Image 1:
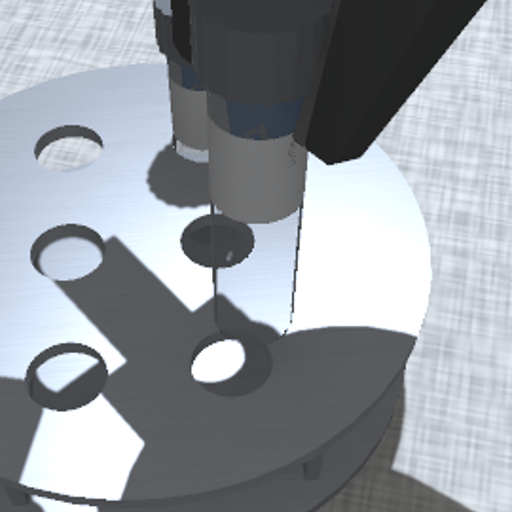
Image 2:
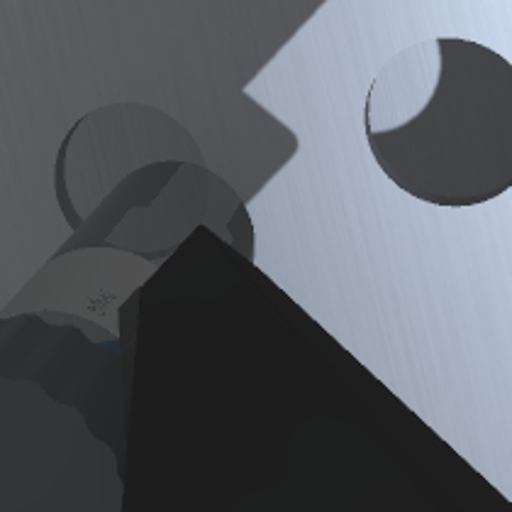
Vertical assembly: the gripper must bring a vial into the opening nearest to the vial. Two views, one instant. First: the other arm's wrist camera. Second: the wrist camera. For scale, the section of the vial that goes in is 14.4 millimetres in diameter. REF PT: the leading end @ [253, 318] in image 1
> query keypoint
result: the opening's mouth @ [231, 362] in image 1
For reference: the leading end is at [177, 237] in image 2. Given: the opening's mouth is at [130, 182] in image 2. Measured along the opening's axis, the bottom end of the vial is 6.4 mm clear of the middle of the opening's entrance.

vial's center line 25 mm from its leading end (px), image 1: [256, 215]
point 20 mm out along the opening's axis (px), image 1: [230, 293]
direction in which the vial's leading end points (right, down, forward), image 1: [0.00, 0.55, 0.84]
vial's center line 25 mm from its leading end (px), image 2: [119, 324]
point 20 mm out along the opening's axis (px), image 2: [71, 237]
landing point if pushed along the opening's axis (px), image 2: [192, 219]
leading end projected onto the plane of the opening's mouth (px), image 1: [252, 338]
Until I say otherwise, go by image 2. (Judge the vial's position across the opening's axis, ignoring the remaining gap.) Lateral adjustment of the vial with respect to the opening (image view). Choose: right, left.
Left
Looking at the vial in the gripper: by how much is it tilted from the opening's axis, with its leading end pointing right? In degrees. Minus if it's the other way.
-2.4
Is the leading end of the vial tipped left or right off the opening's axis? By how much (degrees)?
2.4° left
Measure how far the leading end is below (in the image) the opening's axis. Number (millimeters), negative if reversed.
3.2
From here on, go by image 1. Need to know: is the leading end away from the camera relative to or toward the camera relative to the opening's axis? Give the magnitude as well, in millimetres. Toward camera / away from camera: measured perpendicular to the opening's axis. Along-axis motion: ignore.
5.5 mm away
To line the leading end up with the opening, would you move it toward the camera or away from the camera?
toward
